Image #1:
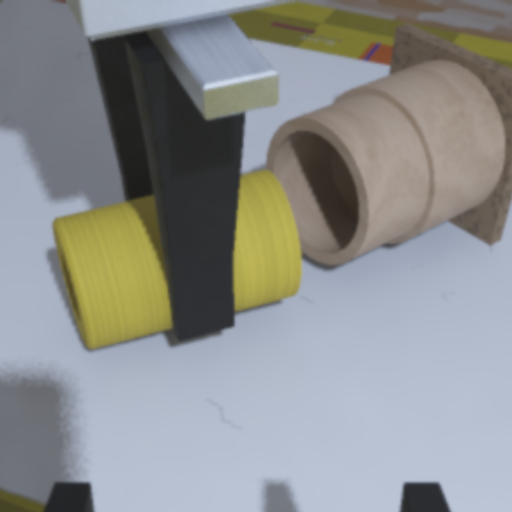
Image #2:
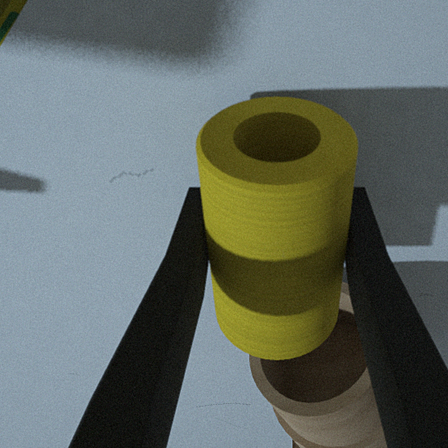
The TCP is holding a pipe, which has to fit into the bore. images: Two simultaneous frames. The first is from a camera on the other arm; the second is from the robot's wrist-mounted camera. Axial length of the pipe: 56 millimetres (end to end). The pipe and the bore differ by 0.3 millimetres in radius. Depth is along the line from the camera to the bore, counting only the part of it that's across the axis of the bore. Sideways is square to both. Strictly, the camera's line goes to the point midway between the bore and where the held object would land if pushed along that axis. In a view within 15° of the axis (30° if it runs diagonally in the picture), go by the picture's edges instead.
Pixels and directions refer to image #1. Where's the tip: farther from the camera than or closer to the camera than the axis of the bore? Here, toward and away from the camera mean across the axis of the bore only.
Closer
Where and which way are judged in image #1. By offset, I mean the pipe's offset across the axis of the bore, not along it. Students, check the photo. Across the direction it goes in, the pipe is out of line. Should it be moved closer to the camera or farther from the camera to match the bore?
Farther
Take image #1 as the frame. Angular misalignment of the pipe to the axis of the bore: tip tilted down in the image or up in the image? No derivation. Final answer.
Down
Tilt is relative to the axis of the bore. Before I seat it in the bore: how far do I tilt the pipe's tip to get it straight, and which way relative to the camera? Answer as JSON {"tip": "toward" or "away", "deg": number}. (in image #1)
{"tip": "away", "deg": 18}
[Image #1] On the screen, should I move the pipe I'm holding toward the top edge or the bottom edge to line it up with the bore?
top
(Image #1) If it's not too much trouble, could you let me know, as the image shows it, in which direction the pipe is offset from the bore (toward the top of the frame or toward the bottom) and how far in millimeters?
Toward the bottom of the frame, 6 mm
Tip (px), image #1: (277, 234)
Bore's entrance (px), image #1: (314, 193)
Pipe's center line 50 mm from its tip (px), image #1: (92, 279)
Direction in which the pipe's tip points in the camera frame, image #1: [0.94, -0.27, 0.21]
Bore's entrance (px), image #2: (314, 341)
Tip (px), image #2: (276, 303)
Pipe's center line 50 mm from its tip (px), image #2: (276, 157)
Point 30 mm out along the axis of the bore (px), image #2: (280, 285)
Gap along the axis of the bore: 18 mm
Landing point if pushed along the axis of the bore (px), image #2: (297, 334)
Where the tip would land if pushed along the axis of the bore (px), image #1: (326, 212)
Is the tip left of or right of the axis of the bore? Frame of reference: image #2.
Left
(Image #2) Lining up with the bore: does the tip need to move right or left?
Right
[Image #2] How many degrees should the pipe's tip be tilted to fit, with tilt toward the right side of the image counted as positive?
20°
